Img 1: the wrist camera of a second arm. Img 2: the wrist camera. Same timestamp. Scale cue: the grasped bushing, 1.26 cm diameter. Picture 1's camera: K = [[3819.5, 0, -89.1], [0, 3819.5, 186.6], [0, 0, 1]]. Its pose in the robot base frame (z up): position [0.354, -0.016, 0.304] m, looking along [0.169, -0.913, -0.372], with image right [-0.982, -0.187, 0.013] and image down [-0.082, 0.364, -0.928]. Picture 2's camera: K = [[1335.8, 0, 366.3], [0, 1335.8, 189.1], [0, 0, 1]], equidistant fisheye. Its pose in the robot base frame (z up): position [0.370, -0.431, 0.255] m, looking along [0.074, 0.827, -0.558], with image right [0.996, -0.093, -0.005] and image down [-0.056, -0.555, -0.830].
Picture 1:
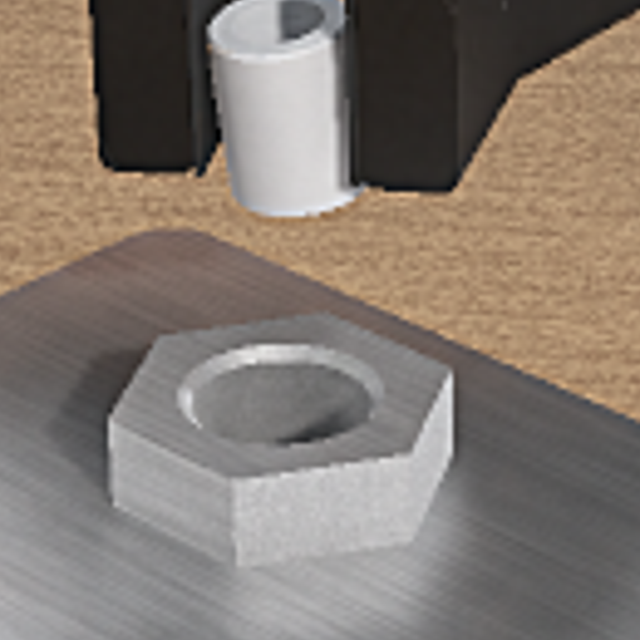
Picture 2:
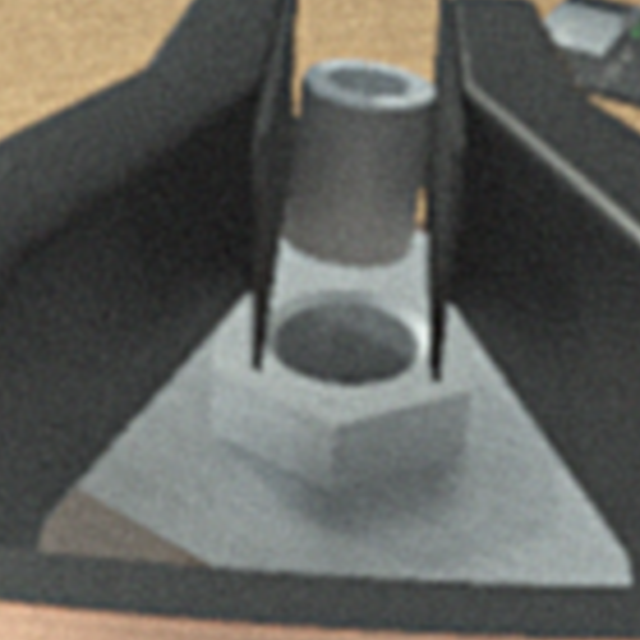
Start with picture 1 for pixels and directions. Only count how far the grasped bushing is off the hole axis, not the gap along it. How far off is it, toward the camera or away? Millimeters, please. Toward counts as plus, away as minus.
-8 mm

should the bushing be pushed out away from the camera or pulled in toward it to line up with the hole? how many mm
pulled in toward the camera, 8 mm

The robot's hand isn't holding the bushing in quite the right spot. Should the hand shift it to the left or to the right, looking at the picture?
It should shift it to the left.

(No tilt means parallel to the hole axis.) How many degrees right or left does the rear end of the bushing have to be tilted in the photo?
6° right.

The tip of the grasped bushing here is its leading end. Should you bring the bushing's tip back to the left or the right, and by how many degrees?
The left, 6°

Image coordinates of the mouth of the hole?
(280, 393)

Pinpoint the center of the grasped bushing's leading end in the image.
(302, 178)

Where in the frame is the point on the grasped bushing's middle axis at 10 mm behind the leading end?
(286, 80)

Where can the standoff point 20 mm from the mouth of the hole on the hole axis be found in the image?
(274, 189)

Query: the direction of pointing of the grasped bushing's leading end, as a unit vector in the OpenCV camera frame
[0.18, 0.85, 0.49]

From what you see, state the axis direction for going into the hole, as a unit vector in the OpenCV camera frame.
[0.07, 0.90, 0.44]

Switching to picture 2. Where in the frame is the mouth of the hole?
(346, 335)

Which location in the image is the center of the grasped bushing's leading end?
(346, 237)

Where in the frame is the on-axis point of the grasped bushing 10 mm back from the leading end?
(361, 140)

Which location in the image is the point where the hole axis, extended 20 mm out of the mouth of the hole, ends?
(356, 170)

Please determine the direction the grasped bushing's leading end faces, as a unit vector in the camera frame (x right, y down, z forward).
[-0.14, 0.91, 0.39]

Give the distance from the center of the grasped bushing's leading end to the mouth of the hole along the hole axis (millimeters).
17

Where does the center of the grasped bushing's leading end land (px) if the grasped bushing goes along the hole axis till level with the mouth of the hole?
(338, 380)

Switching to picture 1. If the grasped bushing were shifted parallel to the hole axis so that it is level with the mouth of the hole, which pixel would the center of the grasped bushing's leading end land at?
(306, 349)
